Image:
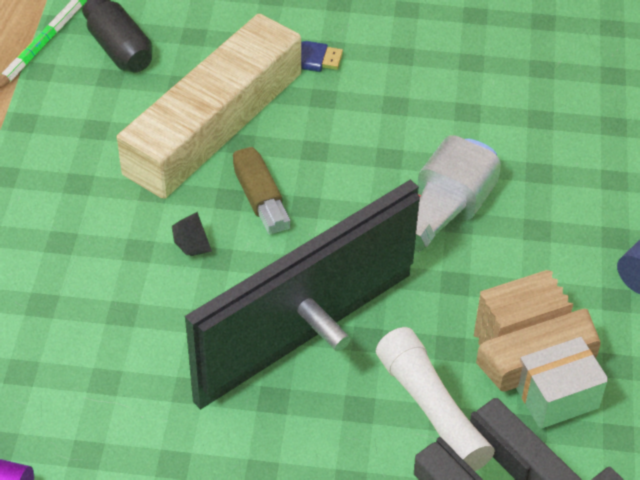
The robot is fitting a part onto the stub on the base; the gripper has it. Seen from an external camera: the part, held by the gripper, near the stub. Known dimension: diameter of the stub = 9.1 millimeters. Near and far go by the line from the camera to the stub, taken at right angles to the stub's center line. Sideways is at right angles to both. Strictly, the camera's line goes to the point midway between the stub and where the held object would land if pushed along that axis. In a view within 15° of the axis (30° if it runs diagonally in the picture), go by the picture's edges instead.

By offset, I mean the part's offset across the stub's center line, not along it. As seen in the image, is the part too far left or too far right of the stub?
Too far right

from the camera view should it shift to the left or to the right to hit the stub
to the left

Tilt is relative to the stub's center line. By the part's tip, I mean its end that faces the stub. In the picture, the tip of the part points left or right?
right

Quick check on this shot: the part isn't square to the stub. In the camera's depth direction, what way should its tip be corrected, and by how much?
Toward the camera, 8°

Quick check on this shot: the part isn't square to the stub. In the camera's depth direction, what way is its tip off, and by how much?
Away from the camera, 8°

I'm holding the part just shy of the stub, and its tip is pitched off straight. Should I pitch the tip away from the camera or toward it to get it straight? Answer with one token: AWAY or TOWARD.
TOWARD
